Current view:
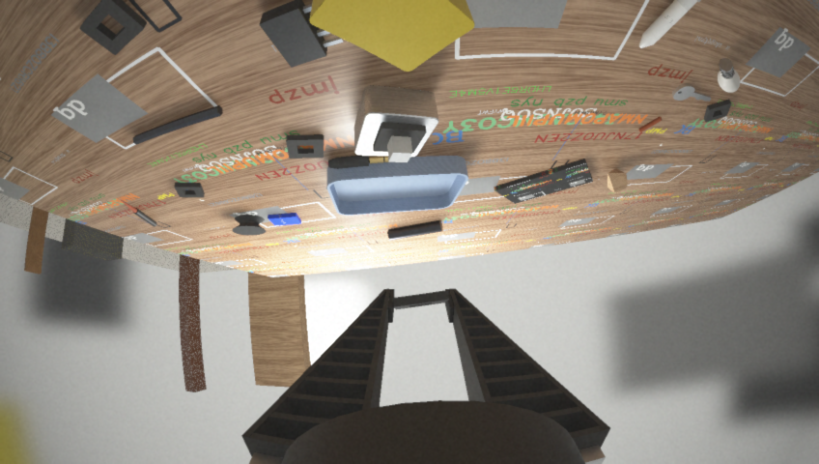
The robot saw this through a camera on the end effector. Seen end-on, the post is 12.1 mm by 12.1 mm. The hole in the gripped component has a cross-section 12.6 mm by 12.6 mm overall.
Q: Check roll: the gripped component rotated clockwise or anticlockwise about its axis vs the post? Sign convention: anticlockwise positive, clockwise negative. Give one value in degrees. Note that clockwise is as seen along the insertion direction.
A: 17
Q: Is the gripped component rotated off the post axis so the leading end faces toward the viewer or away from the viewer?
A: away
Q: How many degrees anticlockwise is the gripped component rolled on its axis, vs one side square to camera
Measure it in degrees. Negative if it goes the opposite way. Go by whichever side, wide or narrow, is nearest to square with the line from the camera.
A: -2
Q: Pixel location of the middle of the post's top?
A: (400, 157)
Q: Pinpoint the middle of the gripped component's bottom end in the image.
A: (419, 296)
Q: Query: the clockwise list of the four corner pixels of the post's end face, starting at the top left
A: (393, 152), (412, 153), (407, 162), (388, 161)
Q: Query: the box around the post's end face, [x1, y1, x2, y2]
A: [388, 152, 412, 162]
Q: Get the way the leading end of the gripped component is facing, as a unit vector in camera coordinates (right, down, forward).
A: [-0.14, -0.95, 0.27]
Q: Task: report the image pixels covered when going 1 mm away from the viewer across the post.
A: 0.7
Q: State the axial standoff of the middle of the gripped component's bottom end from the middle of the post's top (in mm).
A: 84 mm
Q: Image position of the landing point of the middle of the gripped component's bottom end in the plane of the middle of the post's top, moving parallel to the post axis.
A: (404, 155)
